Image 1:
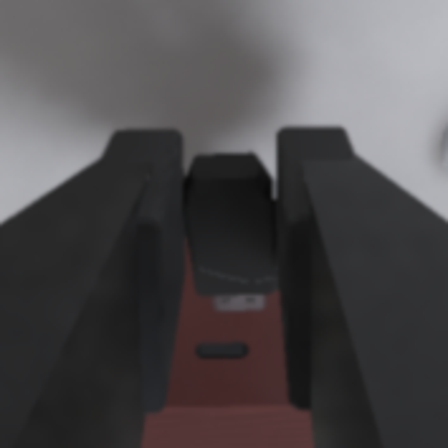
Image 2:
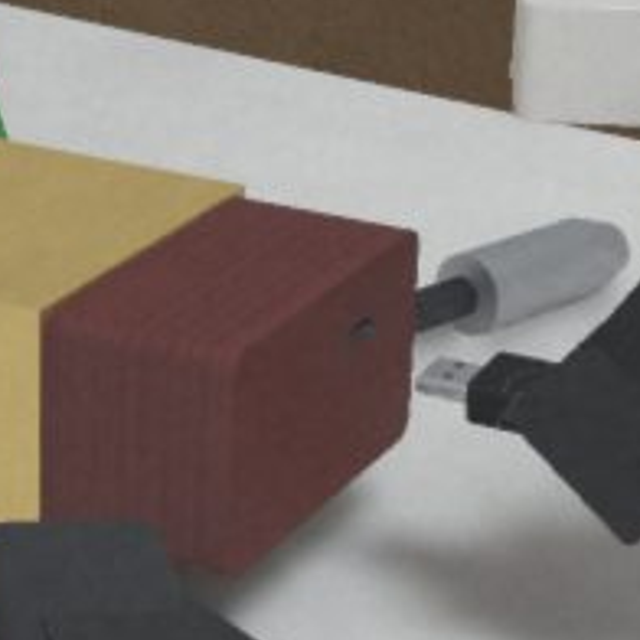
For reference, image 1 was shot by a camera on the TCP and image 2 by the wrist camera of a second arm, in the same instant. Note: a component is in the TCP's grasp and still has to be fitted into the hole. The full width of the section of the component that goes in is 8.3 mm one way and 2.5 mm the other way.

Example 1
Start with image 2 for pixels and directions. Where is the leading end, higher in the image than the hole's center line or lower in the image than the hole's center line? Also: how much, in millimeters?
lower, 3.5 mm
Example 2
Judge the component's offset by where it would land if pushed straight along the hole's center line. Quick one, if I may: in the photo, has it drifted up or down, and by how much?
Down, 3.5 mm
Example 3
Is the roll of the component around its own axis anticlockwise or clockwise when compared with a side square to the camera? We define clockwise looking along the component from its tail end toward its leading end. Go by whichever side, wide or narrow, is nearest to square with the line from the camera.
anticlockwise
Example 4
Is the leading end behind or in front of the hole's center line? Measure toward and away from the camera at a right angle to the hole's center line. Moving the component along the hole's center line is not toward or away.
in front
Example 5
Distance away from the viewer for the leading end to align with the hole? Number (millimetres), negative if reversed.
1.5
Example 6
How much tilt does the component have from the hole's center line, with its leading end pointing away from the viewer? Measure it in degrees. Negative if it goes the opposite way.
-2.0
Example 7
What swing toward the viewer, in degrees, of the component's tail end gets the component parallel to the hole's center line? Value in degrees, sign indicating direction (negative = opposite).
2.0
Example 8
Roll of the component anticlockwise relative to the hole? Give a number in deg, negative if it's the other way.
0.6
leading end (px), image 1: [239, 303]
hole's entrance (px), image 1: [222, 350]
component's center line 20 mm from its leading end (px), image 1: [231, 230]
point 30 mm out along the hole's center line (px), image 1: [215, 248]
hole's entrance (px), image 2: [362, 331]
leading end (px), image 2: [427, 374]
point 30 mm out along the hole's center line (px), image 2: [595, 380]
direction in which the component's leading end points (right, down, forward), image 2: [-0.85, -0.18, 0.49]
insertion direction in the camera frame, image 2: [-0.83, -0.19, 0.52]
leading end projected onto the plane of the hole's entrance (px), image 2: [351, 357]
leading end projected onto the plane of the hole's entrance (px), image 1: [240, 334]
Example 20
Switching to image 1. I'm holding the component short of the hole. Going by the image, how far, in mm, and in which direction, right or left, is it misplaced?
2.9 mm, right
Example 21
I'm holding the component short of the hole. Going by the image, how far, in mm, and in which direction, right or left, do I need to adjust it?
2.9 mm, left
